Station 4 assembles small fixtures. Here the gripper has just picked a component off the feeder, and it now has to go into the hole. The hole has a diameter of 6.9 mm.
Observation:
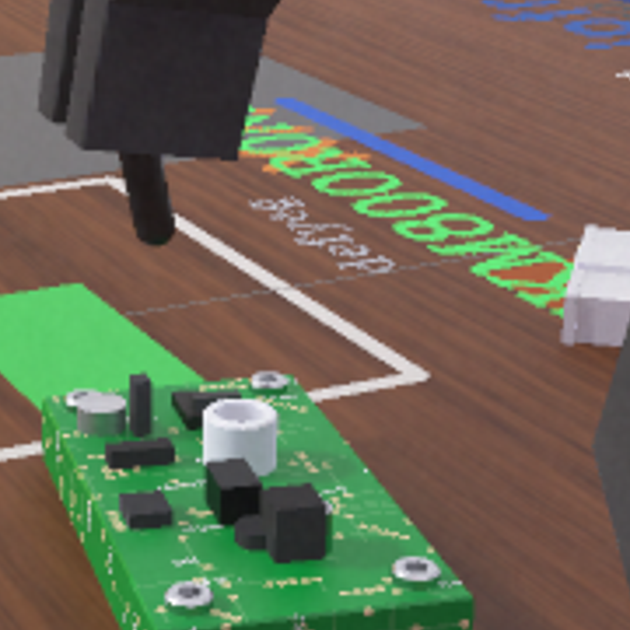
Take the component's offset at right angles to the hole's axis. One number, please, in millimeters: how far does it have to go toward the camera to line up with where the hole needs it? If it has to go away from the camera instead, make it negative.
-3.5 mm
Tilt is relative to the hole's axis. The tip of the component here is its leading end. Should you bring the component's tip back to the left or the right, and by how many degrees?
The left, 11°
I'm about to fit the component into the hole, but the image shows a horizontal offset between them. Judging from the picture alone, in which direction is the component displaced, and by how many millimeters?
Left, 11.2 mm.
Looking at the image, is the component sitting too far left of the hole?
Yes
